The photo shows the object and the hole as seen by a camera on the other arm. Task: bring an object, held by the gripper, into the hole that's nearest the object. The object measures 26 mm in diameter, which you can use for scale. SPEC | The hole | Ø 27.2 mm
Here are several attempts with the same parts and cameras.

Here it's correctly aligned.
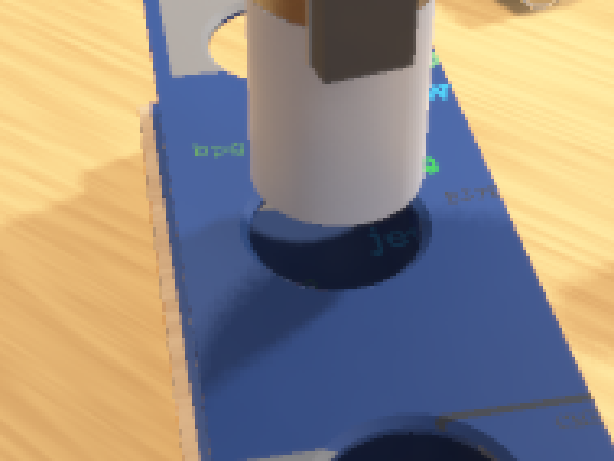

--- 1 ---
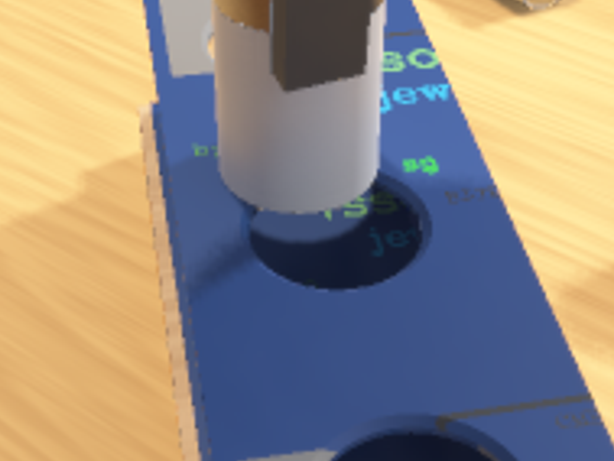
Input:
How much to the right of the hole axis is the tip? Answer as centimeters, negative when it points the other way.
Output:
-0.6

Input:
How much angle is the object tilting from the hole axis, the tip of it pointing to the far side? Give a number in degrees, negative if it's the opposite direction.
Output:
0

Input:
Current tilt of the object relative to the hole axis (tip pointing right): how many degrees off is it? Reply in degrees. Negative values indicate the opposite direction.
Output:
0

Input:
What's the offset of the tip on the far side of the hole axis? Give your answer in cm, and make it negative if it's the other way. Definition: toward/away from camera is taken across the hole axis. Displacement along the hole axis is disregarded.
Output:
+1.5

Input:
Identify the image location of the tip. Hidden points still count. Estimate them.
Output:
[298, 163]

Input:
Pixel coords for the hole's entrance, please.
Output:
[336, 224]

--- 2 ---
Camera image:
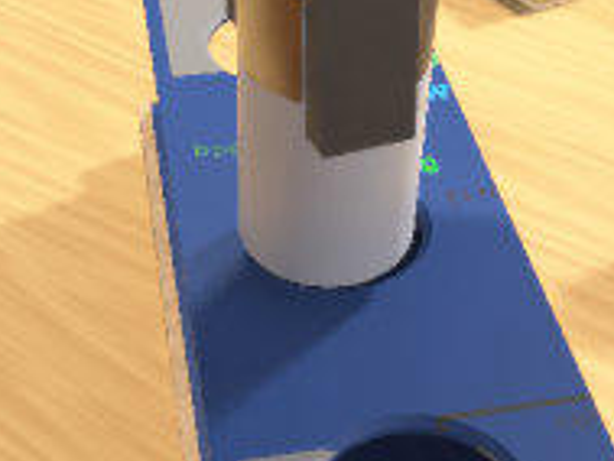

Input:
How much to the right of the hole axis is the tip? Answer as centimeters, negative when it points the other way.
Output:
-0.2

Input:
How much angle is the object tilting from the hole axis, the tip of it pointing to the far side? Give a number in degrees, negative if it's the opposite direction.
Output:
+4

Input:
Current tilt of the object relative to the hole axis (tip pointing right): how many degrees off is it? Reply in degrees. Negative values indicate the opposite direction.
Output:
-2

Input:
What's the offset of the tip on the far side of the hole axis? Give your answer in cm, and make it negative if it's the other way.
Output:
-0.6

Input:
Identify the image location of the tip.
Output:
[326, 224]

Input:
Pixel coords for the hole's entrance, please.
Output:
[336, 224]

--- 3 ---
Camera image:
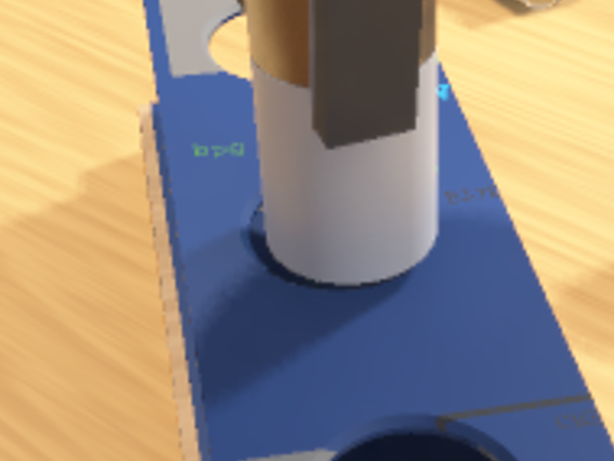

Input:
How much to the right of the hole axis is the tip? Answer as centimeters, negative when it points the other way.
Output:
+0.2

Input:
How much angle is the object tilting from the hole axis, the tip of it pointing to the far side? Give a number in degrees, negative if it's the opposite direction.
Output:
-3

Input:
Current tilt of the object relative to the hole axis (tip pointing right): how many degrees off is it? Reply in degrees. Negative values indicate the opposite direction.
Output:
+3

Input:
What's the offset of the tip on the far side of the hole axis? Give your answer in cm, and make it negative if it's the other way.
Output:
-0.4

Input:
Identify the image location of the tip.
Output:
[351, 230]

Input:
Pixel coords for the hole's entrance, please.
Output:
[336, 224]

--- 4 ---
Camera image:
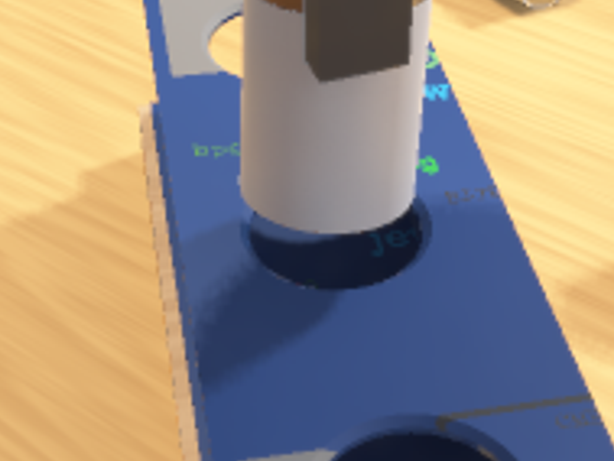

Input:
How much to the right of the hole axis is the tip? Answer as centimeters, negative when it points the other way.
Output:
-0.1

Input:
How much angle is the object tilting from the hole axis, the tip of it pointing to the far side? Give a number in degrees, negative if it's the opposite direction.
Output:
-8

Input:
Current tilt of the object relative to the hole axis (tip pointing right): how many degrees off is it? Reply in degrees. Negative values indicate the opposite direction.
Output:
-2

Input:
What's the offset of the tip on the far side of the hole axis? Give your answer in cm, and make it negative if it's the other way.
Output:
-0.3

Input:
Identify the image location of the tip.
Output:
[326, 188]

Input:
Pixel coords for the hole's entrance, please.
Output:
[336, 224]

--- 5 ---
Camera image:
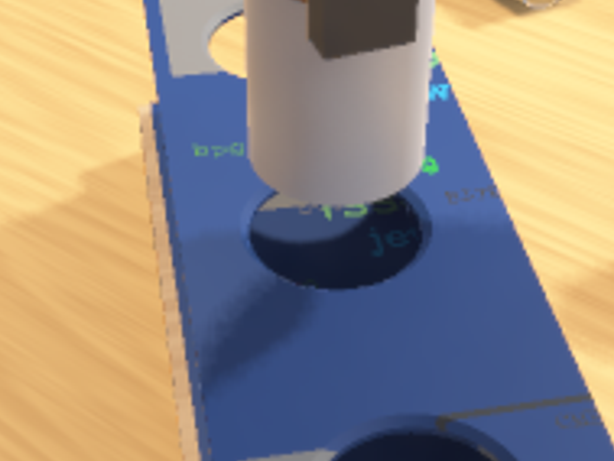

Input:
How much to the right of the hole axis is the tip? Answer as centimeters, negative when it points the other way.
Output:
0.0

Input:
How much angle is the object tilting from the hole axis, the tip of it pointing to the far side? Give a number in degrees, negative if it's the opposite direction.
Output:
0

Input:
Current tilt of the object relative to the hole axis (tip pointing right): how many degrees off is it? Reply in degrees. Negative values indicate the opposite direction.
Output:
0

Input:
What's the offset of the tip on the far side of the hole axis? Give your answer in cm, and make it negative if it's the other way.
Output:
0.0

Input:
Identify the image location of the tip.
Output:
[336, 151]

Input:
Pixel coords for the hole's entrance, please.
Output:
[336, 224]

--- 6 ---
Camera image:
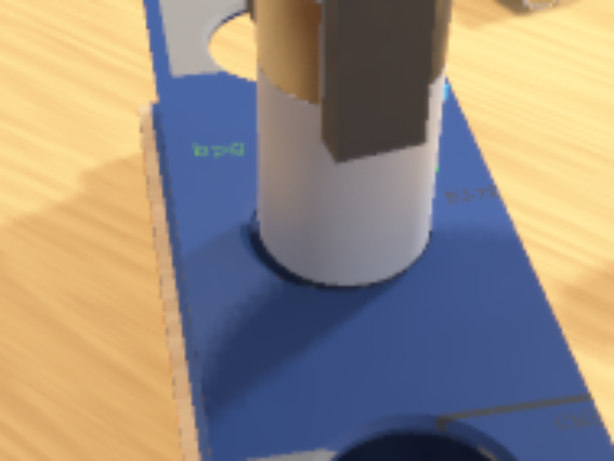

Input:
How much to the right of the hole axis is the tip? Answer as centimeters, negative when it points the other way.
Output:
+0.1

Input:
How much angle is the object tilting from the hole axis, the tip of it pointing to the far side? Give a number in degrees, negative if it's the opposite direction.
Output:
+4

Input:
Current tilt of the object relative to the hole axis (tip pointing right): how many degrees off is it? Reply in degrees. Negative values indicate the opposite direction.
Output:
-1

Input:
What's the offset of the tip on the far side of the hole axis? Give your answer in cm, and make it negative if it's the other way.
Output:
-0.3

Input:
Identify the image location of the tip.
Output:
[344, 224]

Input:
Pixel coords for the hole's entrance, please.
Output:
[336, 224]
